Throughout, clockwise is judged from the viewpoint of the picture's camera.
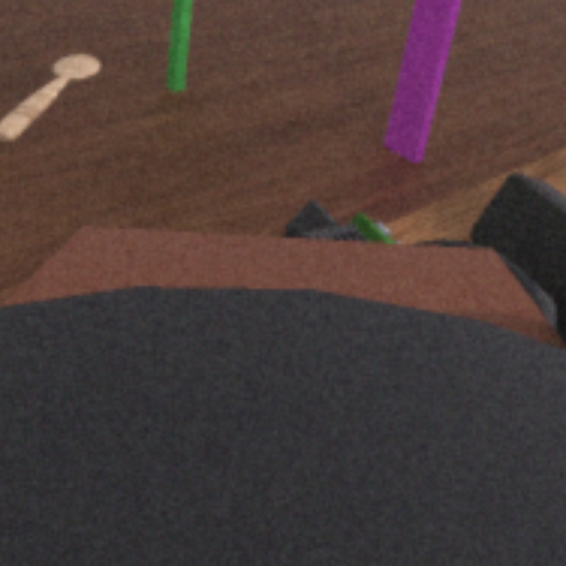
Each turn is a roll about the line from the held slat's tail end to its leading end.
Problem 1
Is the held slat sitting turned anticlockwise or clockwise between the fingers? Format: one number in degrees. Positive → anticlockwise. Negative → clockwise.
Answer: -7
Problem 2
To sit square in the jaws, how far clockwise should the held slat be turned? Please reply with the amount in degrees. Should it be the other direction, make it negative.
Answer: -7
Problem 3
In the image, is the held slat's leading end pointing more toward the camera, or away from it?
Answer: Away
